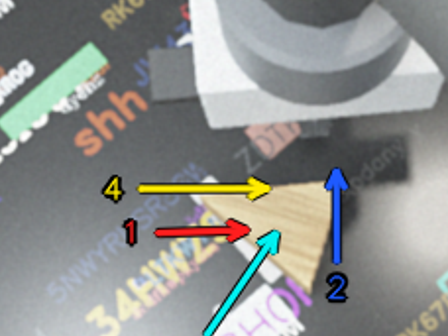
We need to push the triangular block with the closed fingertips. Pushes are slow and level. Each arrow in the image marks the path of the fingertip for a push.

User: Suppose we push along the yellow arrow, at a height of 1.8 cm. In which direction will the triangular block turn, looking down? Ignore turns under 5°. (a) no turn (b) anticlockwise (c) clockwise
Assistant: a
